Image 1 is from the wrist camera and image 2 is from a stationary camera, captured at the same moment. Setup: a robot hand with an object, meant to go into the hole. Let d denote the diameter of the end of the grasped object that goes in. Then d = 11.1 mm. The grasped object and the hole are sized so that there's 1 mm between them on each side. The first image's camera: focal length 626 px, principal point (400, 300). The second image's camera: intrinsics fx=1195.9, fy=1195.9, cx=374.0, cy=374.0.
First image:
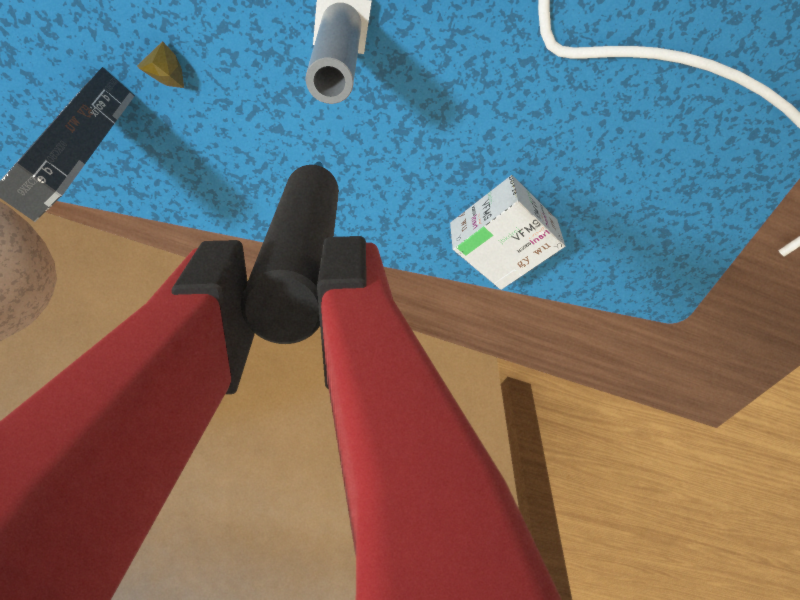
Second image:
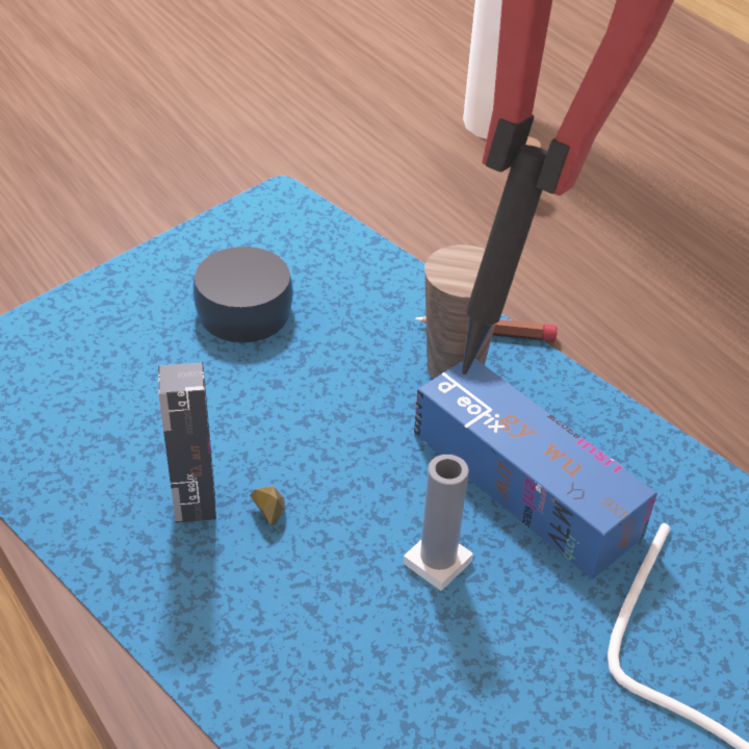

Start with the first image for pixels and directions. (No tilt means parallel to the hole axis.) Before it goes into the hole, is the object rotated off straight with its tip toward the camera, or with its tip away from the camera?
It's rotated with its tip away from the camera.
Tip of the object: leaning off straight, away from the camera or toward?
Away
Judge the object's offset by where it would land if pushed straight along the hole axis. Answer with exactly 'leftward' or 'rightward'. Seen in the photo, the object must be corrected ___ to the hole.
leftward
